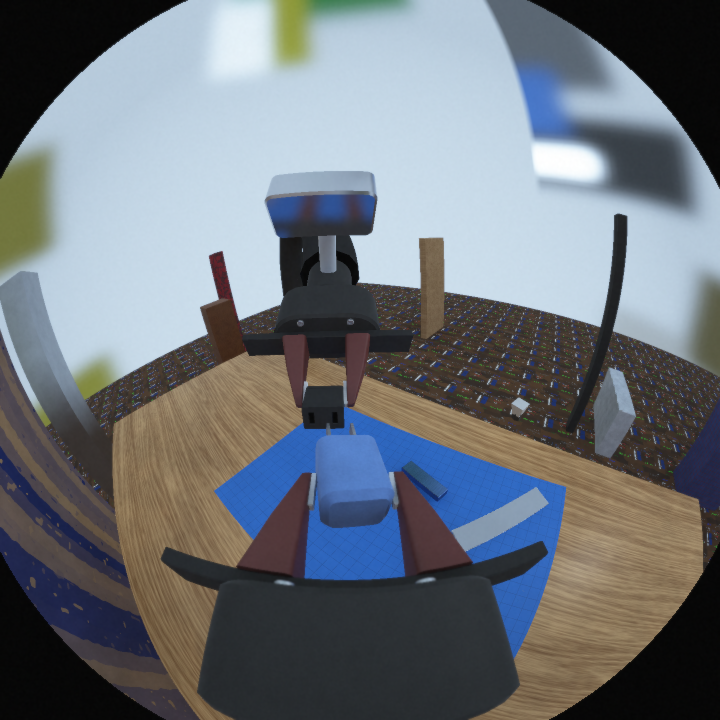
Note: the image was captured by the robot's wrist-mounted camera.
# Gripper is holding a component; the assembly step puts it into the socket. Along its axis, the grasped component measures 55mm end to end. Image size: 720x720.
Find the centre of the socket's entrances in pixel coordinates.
[323, 418]
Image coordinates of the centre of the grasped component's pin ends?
[339, 427]
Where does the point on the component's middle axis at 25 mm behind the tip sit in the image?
[346, 459]
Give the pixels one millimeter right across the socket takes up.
1.8
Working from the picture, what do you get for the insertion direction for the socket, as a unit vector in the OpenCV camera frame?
[-0.06, -0.41, 0.91]
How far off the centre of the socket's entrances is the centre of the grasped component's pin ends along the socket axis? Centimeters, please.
0.32 cm
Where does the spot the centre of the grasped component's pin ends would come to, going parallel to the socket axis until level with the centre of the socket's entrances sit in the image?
[339, 423]
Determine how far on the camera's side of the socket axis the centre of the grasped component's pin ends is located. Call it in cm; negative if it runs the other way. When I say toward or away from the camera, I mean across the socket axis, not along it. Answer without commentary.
-0.30
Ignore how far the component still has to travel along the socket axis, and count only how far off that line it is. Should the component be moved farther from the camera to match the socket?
No
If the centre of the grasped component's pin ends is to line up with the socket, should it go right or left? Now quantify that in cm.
0.89 cm left
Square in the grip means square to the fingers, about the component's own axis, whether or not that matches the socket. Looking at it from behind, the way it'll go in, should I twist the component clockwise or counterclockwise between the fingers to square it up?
counterclockwise
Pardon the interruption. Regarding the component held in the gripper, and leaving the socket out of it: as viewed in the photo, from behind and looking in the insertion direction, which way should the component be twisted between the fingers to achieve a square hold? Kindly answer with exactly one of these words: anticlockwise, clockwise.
anticlockwise
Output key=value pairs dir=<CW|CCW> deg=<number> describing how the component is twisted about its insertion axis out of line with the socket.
dir=CW deg=7
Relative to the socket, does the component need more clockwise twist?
No.
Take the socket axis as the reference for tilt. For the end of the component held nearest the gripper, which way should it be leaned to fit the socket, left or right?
left
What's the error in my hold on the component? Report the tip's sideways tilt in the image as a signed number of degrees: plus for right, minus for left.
-7°
